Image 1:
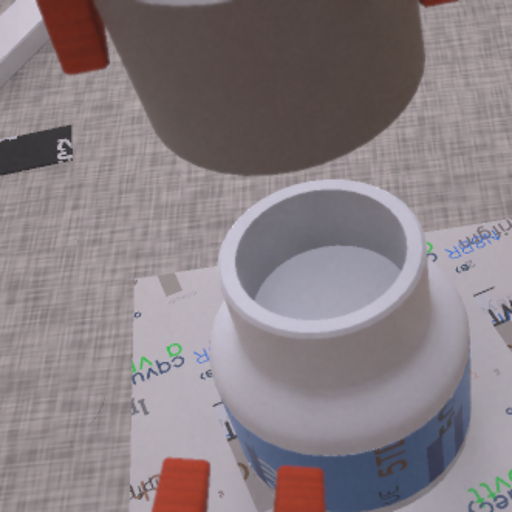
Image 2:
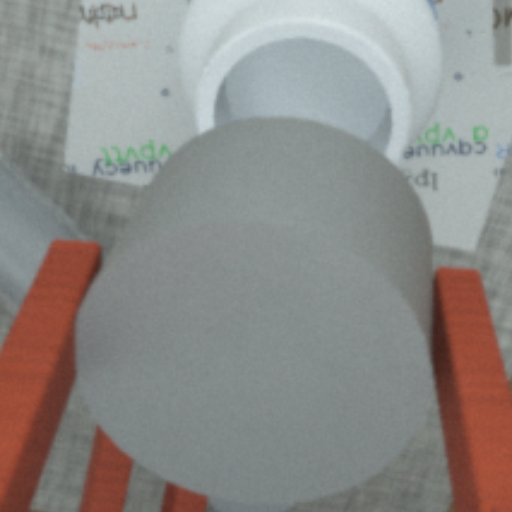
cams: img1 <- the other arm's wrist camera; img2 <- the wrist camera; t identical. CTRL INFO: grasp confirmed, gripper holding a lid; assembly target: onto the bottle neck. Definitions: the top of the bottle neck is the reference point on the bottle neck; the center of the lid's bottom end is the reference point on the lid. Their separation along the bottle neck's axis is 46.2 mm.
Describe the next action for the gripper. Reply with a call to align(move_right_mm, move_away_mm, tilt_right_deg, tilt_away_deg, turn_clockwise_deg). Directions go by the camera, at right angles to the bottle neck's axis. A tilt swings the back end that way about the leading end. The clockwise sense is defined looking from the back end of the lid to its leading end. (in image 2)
align(-0.2, -1.4, 4, -1, 0)
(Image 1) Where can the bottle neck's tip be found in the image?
(320, 251)
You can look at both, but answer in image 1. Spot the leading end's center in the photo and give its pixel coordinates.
(284, 73)
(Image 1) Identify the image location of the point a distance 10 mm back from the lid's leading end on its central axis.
(270, 23)
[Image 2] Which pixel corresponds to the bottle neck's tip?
(303, 122)
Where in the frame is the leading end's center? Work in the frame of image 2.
(285, 249)
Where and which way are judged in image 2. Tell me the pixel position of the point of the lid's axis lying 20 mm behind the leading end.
(265, 324)
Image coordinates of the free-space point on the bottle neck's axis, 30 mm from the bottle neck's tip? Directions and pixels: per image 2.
(293, 193)
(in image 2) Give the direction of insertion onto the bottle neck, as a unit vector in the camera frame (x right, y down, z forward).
[-0.05, -0.45, 0.89]
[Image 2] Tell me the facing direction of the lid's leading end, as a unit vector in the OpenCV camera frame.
[0.02, -0.46, 0.89]
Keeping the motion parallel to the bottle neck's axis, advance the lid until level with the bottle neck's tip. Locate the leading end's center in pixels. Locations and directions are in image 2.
(303, 128)
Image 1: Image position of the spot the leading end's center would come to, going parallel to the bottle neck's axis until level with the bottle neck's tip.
(322, 256)
